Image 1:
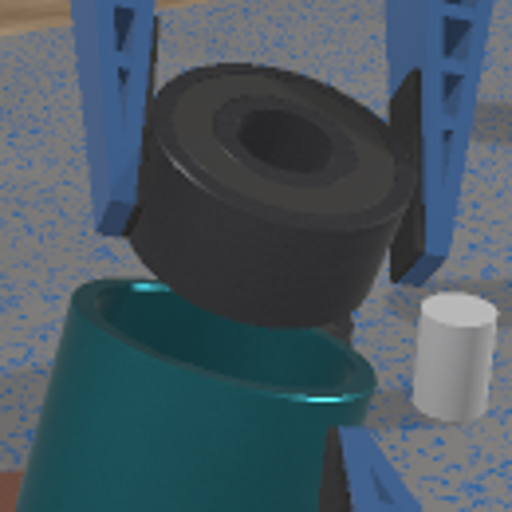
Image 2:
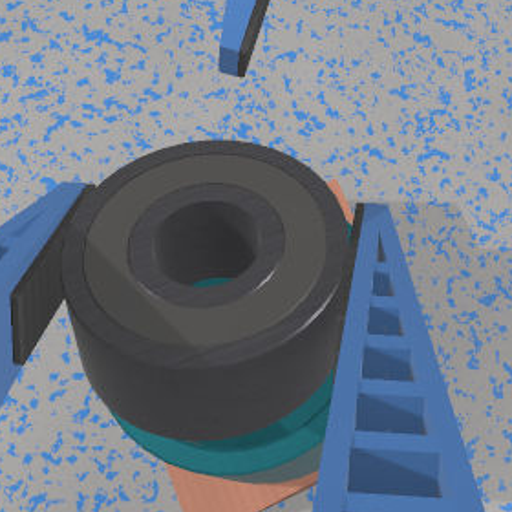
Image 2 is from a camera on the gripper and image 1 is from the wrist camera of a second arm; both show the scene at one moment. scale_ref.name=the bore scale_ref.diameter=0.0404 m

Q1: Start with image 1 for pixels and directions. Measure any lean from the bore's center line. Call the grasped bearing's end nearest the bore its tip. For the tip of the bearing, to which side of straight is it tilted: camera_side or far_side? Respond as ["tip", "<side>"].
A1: ["tip", "far_side"]
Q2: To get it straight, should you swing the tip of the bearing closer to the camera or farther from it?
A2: closer
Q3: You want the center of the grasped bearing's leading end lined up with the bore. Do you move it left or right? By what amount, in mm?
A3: 0 mm
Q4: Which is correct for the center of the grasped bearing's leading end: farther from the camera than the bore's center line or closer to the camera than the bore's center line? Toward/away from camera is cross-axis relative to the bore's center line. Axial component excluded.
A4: farther
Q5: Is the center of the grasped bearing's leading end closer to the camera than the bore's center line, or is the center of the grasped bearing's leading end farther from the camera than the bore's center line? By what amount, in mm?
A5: farther, 3 mm
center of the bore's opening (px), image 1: (225, 332)
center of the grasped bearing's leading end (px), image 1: (250, 237)
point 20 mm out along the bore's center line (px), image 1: (261, 209)
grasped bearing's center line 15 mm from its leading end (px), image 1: (278, 160)
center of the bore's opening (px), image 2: (237, 318)
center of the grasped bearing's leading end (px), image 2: (215, 318)
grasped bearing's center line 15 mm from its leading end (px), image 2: (208, 258)
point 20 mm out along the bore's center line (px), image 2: (212, 295)
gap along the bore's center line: 15 mm
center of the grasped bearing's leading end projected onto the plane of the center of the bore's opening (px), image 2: (233, 334)
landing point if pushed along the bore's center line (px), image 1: (224, 328)
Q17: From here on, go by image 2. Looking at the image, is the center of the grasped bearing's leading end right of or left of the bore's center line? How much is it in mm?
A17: 0 mm
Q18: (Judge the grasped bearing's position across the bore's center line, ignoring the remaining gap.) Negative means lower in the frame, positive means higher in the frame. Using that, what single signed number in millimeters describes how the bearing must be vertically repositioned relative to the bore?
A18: +3 mm
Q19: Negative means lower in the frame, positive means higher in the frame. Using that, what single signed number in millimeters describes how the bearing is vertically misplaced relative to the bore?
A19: -3 mm
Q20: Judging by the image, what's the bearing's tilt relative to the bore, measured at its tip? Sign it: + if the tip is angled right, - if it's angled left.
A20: -5°
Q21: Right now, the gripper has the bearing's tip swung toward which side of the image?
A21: Left
